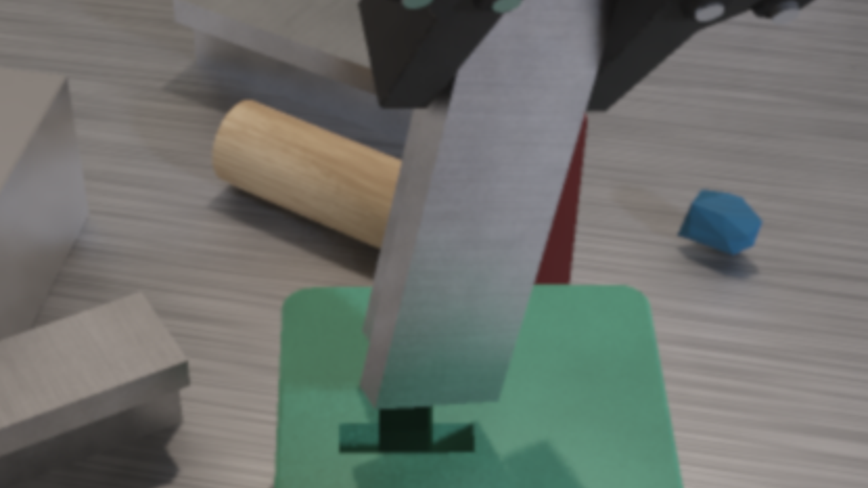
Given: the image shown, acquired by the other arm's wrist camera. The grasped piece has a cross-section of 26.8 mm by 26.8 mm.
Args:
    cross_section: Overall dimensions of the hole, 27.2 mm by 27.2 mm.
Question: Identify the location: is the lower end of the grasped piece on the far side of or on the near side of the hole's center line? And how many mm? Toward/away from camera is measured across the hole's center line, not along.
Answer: 0.3 mm to the far side
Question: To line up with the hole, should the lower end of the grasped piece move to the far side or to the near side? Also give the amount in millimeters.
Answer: 0.3 mm to the near side
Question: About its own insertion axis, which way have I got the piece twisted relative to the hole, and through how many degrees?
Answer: Counterclockwise, through 20 degrees.
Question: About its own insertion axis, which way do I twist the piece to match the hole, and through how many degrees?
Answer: Clockwise, through 20 degrees.
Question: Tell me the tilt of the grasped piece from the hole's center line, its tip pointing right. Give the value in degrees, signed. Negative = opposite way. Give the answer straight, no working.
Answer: -11
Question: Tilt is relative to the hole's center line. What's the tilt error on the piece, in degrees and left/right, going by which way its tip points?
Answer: 11° left
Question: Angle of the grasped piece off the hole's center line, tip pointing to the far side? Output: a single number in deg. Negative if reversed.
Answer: -12
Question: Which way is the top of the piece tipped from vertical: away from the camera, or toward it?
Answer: away
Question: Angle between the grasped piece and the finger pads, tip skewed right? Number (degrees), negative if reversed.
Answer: 0
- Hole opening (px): (405, 404)
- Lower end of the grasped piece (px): (410, 366)
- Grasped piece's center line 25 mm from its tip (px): (438, 257)
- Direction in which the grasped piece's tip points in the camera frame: [-0.19, 0.79, 0.58]
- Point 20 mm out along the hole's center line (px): (406, 331)
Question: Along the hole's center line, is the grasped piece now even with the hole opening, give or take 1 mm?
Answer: No
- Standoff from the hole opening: 10.5 mm
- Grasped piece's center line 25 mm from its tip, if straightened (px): (412, 269)
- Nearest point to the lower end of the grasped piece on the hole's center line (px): (406, 367)
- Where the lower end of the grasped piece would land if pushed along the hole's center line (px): (410, 403)
